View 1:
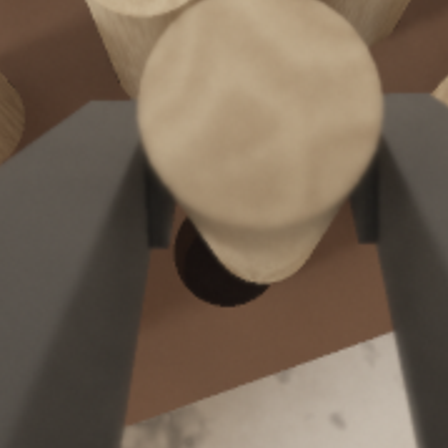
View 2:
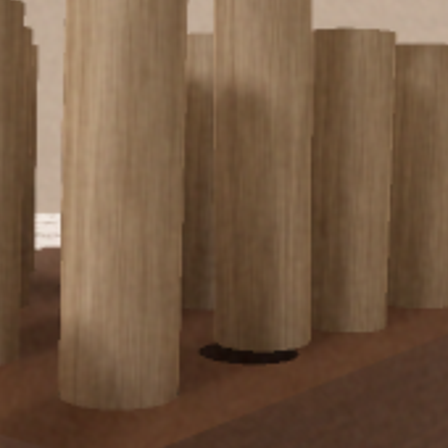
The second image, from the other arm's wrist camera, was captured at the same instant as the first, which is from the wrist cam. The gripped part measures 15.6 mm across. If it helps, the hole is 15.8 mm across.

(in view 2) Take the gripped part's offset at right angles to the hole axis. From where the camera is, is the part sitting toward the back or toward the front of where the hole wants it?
back
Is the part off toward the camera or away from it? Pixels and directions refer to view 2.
away
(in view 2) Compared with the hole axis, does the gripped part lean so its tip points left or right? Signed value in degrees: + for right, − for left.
+1.5
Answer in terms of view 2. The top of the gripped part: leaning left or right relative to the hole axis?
left
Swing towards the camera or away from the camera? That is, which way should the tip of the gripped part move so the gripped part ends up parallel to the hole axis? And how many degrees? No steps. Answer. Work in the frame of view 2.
1.4 degrees towards
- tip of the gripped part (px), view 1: (263, 228)
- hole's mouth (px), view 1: (227, 251)
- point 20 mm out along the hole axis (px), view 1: (228, 241)
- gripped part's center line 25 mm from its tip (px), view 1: (262, 212)
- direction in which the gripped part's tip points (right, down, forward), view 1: [-0.01, 0.25, 0.97]
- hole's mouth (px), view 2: (248, 352)
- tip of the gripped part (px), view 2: (262, 339)
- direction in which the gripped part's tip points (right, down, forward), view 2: [0.00, 1.00, 0.08]
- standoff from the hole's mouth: 0.9 mm
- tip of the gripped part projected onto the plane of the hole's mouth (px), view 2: (262, 344)
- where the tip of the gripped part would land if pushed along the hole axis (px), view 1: (263, 229)
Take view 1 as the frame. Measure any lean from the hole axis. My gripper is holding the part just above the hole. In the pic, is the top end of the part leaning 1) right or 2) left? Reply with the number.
2
